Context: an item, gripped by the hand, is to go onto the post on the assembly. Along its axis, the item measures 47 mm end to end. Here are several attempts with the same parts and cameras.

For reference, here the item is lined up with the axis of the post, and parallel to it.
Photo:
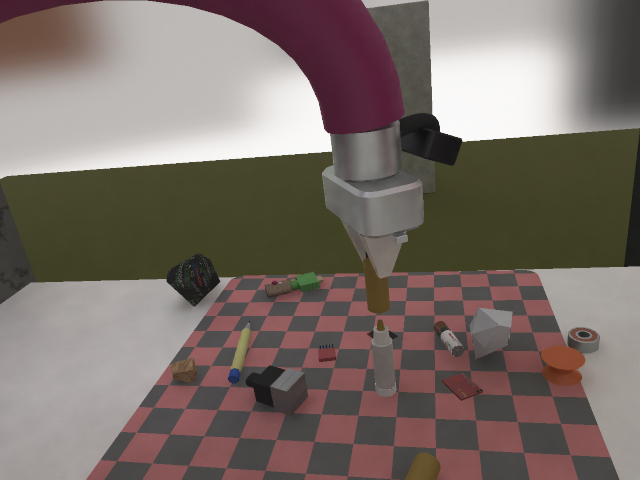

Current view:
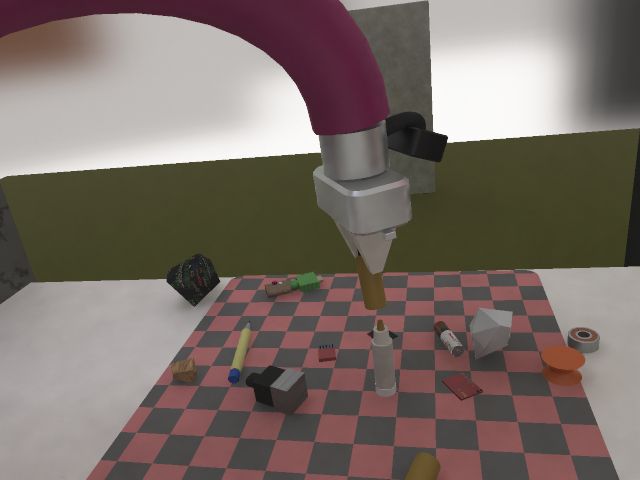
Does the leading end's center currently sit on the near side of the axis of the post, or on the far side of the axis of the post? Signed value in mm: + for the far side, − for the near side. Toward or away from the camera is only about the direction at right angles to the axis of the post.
4.2
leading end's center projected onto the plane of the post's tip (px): (377, 318)
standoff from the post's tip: 13.7 mm

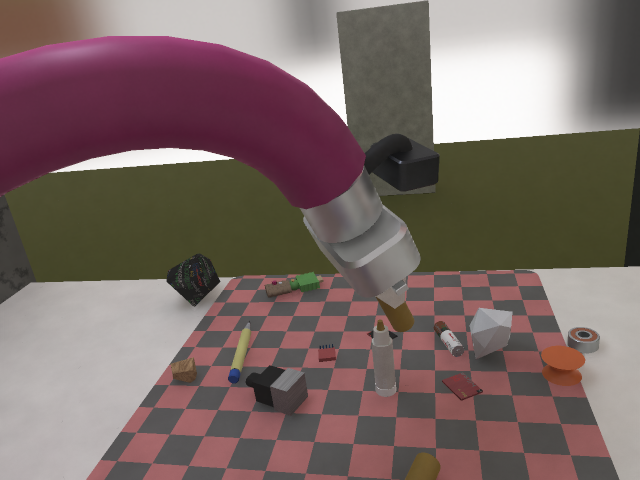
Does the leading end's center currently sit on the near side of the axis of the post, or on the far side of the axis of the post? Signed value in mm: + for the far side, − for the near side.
-12.4
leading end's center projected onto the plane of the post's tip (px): (403, 327)
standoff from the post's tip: 4.2 mm

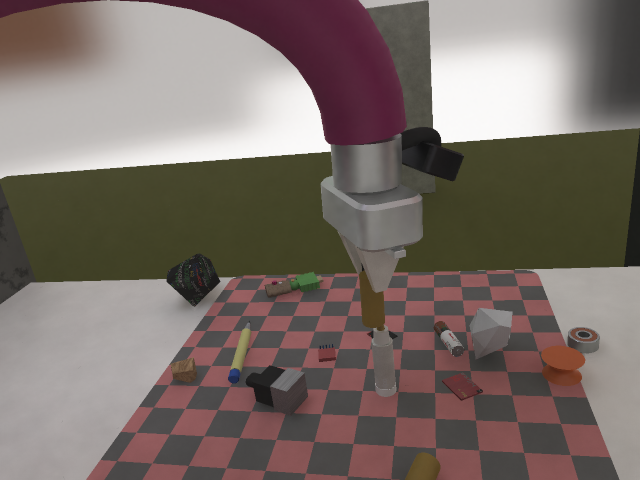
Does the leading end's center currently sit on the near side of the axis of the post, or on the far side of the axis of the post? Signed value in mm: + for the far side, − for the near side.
-12.2
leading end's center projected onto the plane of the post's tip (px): (374, 328)
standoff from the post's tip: 6.8 mm

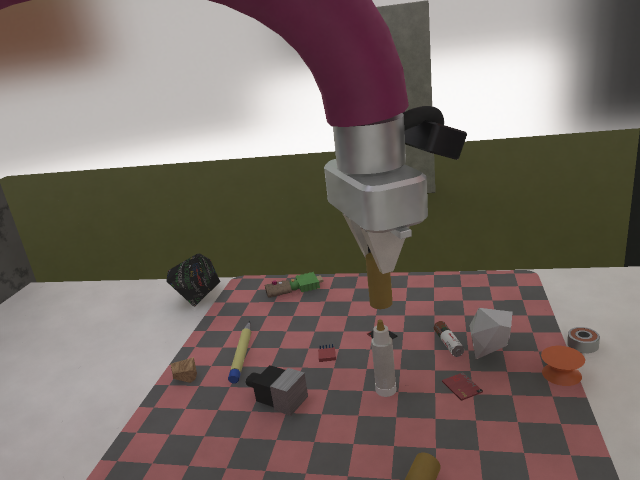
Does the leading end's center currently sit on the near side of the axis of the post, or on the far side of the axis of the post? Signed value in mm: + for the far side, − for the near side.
-3.3
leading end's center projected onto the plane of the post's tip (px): (382, 322)
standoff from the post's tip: 20.1 mm

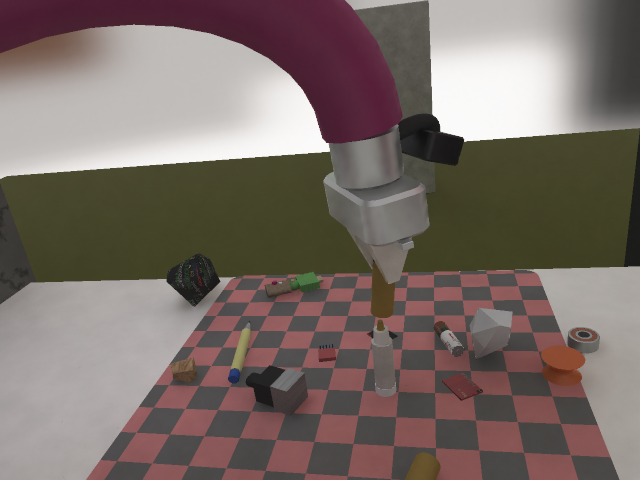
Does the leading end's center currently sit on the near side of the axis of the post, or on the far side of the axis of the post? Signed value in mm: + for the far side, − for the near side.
-5.2
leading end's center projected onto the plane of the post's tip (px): (382, 323)
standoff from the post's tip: 12.3 mm

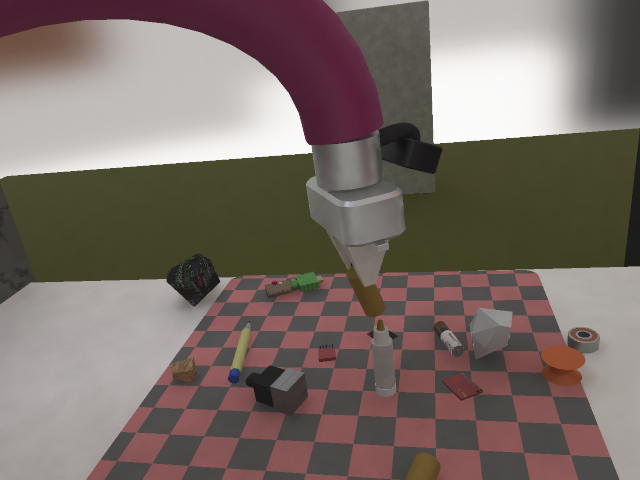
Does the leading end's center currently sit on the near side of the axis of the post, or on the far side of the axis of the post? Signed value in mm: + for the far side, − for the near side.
6.5
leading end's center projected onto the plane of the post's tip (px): (376, 317)
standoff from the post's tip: 8.5 mm

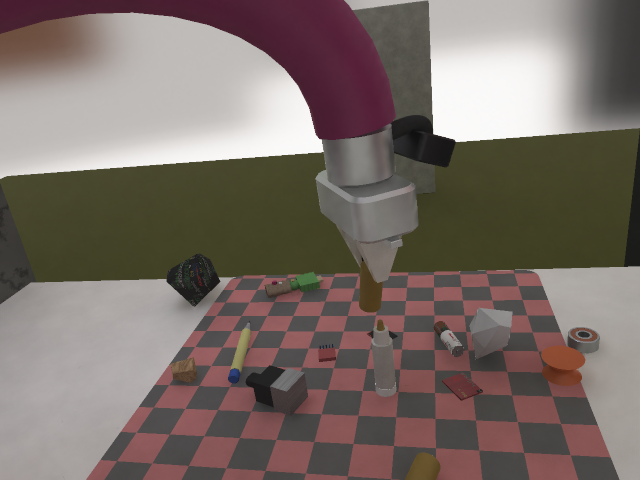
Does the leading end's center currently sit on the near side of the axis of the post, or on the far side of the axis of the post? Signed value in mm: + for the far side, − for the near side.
6.2
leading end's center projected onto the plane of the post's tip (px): (371, 318)
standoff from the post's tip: 13.9 mm
